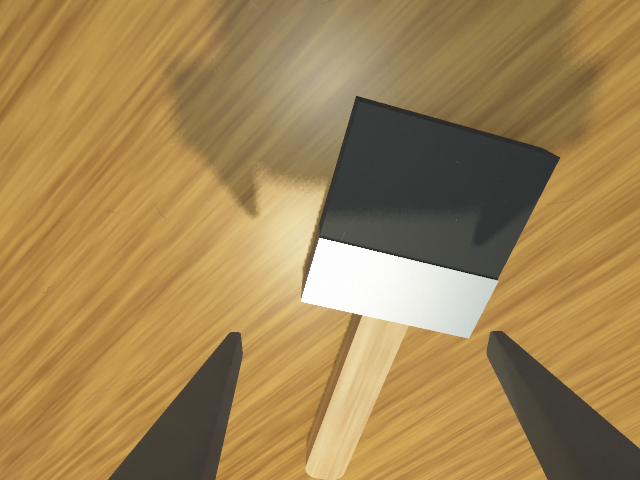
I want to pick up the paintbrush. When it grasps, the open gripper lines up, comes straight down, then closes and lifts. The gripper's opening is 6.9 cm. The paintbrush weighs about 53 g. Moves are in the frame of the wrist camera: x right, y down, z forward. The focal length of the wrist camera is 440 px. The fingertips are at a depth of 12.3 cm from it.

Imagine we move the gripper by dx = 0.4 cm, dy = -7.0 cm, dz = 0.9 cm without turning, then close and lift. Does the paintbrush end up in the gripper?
No.
